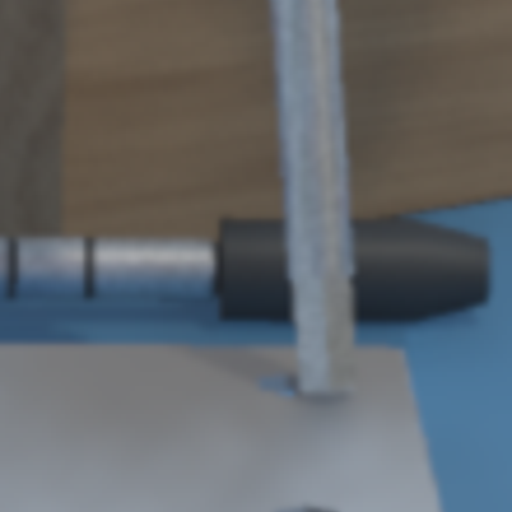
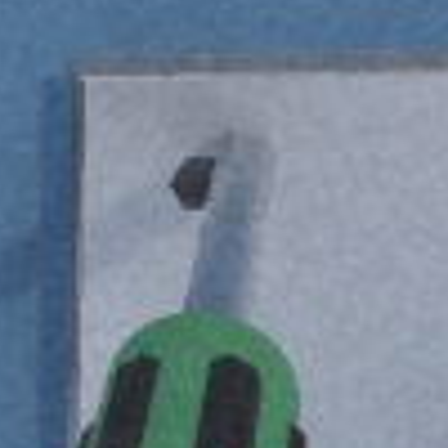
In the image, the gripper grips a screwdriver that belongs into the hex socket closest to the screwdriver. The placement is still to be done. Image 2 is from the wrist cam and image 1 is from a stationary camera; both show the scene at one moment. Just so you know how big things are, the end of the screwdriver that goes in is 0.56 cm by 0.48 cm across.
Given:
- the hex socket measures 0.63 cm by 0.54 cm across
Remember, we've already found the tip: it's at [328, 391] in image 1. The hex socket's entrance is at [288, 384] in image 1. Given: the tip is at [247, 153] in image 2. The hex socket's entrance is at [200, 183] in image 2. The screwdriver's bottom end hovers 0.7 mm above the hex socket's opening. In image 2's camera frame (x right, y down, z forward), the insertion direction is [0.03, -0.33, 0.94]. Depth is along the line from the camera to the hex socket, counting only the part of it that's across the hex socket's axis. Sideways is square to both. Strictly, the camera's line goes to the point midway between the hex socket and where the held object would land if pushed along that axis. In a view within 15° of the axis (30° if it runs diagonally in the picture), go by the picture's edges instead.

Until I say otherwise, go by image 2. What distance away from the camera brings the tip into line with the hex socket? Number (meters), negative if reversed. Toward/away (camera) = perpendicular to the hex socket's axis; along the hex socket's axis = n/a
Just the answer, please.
0.0008
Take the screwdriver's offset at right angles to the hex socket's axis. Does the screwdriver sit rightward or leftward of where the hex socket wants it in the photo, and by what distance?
Rightward, 5.3 mm
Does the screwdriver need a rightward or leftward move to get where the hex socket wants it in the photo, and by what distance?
Leftward, 5.3 mm
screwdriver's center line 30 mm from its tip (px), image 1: [306, 47]
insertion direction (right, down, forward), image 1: [-0.05, 0.96, 0.28]
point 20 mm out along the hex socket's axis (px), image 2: [237, 254]
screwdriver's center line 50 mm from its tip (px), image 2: [200, 402]
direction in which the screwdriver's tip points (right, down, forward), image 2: [0.27, -0.40, 0.87]
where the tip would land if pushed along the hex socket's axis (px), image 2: [246, 150]
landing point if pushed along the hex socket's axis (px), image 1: [328, 399]
